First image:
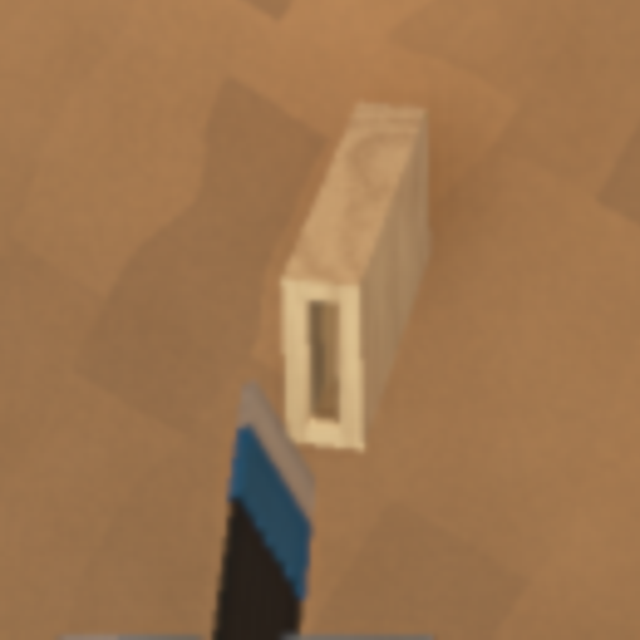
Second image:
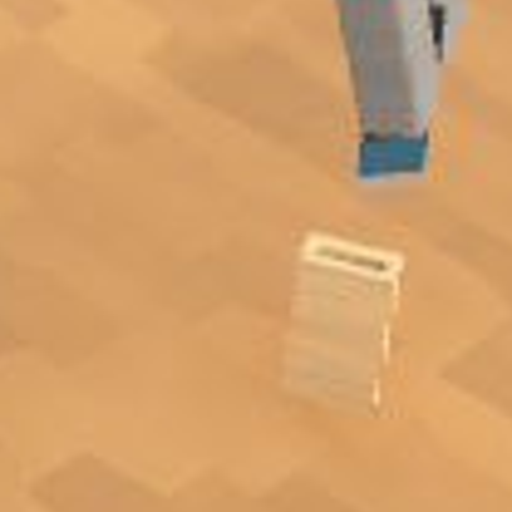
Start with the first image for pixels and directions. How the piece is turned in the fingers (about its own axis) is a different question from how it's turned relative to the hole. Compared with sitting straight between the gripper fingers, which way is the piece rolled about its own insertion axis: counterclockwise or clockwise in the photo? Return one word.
counterclockwise

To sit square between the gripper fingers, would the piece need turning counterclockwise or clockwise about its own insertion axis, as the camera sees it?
Clockwise

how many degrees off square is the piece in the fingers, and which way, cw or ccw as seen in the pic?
26° ccw

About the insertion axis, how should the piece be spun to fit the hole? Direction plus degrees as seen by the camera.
CW 26°

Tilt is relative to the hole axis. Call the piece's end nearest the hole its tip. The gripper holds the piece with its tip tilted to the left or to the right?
The tip is tilted to the left.

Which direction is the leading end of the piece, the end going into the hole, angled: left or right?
left

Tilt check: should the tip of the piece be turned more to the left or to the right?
right

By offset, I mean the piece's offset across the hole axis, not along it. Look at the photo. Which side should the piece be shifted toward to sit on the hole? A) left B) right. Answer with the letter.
B

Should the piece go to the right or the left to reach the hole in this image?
The right

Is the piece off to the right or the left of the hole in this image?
The left

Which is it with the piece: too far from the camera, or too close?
Too close to the camera, 3 mm.
